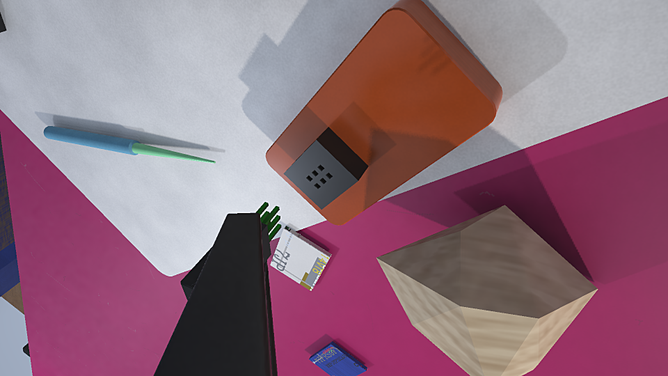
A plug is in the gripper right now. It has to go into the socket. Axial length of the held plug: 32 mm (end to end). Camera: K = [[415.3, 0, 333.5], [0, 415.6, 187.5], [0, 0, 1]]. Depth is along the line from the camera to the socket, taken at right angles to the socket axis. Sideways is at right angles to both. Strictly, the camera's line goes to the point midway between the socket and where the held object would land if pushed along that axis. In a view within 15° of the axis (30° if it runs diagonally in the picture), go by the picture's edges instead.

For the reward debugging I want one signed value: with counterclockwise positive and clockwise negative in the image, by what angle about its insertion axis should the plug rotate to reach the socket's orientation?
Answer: -36°
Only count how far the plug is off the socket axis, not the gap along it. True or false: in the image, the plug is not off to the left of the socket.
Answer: False
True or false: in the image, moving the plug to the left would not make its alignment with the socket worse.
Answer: False
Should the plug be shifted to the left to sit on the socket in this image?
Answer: No
